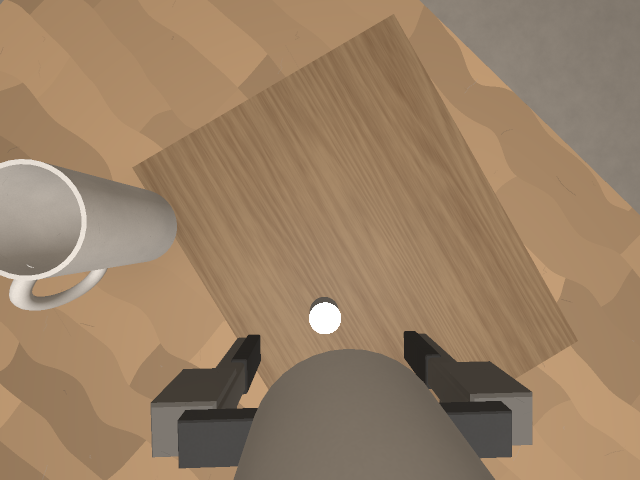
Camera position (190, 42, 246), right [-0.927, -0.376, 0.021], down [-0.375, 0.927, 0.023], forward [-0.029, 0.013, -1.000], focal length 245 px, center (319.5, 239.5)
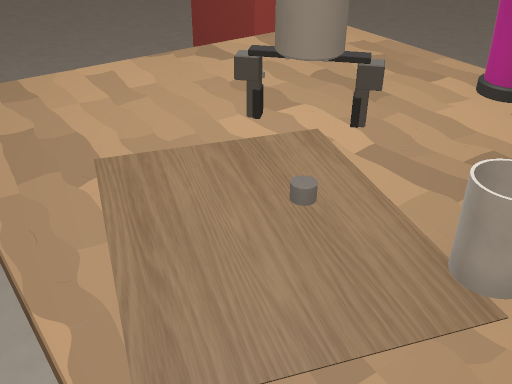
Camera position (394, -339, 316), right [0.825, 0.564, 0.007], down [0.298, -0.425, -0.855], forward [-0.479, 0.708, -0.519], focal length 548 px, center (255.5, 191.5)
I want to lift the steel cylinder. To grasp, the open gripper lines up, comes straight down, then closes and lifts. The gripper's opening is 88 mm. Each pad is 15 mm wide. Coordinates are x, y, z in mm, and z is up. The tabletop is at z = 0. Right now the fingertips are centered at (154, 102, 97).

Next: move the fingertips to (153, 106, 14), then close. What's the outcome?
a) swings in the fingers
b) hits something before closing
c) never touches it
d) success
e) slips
d

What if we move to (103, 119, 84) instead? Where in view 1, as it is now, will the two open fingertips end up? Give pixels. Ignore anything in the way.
(326, 389) and (455, 385)

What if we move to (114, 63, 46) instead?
(336, 293) and (442, 291)

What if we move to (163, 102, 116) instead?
(237, 358) and (400, 354)

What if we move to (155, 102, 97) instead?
(258, 347) and (401, 343)
